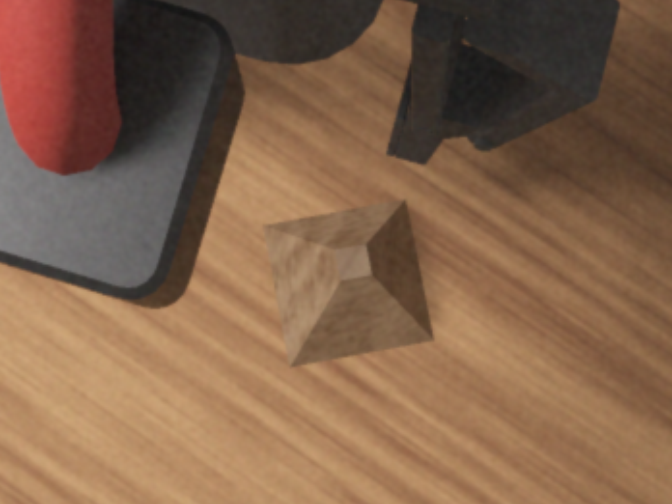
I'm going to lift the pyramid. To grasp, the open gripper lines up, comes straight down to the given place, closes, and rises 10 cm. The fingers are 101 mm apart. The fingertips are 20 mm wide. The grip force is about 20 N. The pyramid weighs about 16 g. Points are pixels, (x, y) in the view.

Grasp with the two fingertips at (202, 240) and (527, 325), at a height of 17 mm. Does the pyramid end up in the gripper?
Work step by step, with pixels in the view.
Way in: clear.
The fingers overlap it by 14 mm from their tips.
They meet a corner or a slope.
That's too steep for friction to hold.
Answer: No.
